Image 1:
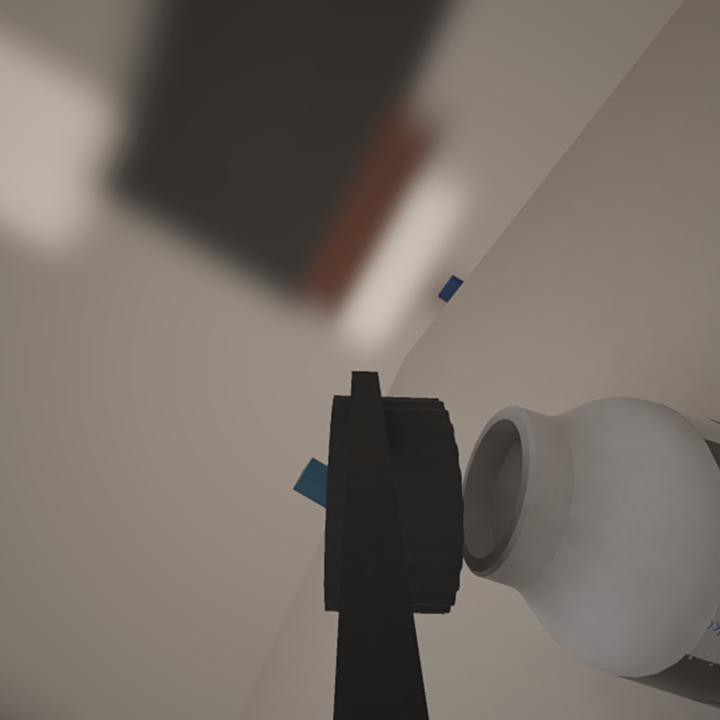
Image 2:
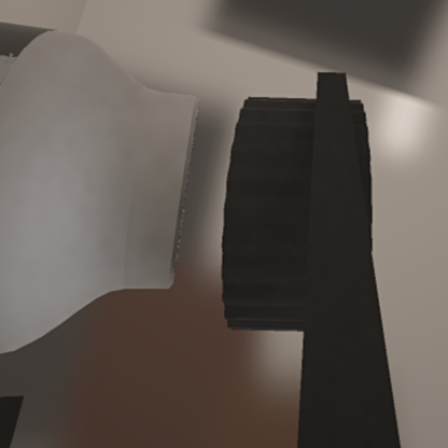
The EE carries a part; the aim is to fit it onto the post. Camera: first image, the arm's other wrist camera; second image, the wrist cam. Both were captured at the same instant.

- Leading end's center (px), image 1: x=435, y=497
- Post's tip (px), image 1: x=488, y=484
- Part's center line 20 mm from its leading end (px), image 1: x=369, y=495
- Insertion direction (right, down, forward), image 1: [0.96, 0.29, -0.02]
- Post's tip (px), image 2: x=186, y=186
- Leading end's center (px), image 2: x=244, y=204
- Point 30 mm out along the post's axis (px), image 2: x=287, y=192
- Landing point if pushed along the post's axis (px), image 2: x=184, y=201
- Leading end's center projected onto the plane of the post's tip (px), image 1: x=487, y=513

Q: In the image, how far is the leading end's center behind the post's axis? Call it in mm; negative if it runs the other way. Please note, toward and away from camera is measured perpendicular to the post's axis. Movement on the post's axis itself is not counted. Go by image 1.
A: -4

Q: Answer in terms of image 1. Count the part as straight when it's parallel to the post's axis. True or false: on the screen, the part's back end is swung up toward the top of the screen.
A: False

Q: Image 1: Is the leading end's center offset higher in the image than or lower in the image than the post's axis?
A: Lower

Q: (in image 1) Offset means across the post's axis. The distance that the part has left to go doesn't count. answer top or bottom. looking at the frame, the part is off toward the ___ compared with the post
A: bottom

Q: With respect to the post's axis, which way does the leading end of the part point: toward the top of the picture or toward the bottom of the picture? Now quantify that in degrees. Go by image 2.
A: Down, 2°

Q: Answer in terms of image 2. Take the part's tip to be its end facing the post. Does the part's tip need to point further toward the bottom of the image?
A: No
